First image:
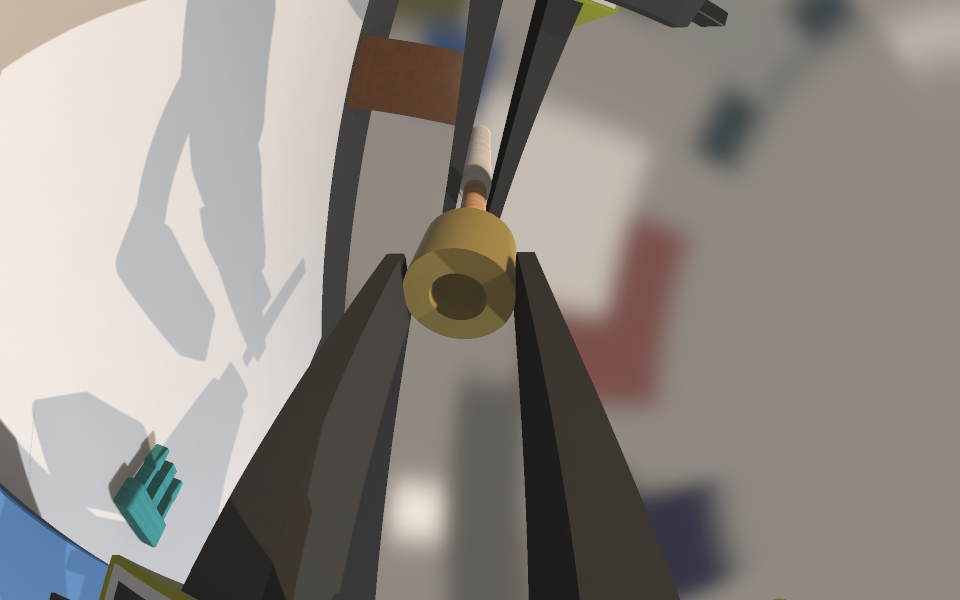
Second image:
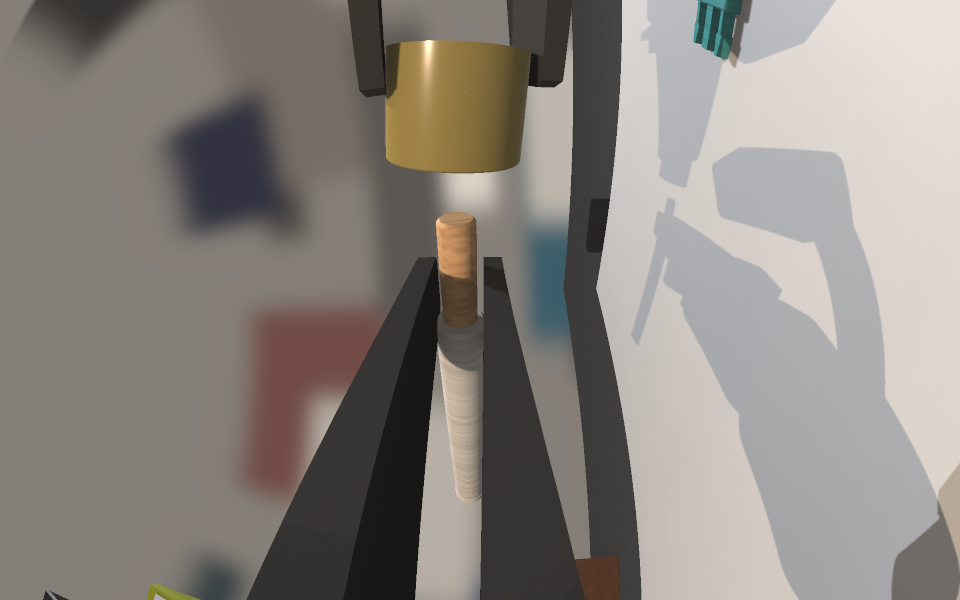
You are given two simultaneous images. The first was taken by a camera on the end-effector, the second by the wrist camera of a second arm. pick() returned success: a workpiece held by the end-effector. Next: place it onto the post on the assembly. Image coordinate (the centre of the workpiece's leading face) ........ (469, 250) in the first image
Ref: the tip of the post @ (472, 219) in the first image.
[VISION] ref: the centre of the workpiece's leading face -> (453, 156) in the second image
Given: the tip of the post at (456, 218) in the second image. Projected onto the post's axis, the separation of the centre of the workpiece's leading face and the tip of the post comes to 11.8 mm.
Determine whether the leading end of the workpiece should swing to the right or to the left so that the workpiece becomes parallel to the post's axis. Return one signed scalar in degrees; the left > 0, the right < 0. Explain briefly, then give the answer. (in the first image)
Leading end at (469, 250)
20 mm back along its center line: (458, 293)
If it were straight, that would be at (465, 293)
The difference has a component of 6.4 px to the left
At about 4.34 px/mm, that's 6.4 / 4.34 = 1.5 mm
Its tail end leans asin(1.5 / 20) = 4° that way, so its leading end points to the right
=> 4
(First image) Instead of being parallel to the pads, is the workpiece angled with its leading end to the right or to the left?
right
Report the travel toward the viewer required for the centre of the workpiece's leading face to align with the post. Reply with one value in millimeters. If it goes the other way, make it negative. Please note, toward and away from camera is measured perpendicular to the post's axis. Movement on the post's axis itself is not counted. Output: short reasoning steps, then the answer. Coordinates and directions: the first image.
The first image: leading end at (469, 250), post at (472, 219)
The second image: leading end at (453, 156), post at (456, 218)
Let g be the gap along the axis, d the offset away from the first image's camera, and s the offset to the right in the first image
s ≈ 0.0 mm
In the first image it looks 8.7 mm out along the axis: 0.42 g + 0.91 d = 8.7
In the second image it looks 12.4 mm out along the axis: 0.92 g + 0.4 d - 0.01 s = 12.4
Solving: g = 11.7 mm, d = 4.2 mm
=> 4.2
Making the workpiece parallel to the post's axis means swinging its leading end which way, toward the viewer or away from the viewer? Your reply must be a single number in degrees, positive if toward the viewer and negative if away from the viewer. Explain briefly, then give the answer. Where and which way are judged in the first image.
Leading end at (469, 250)
20 mm back along its center line: (458, 293)
If it were straight, that would be at (465, 293)
The difference has a component of 0.7 px away from the viewer
At about 3.46 px/mm, that's 0.7 / 3.46 = 0.2 mm
Its tail end leans asin(0.2 / 20) = 1° that way, so its leading end points toward the viewer
=> -1
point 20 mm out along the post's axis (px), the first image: (469, 252)
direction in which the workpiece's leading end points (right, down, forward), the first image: [0.11, -0.62, 0.78]
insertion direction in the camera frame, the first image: [0.03, -0.62, 0.78]
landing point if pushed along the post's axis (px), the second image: (455, 210)
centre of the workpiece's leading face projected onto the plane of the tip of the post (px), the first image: (471, 231)
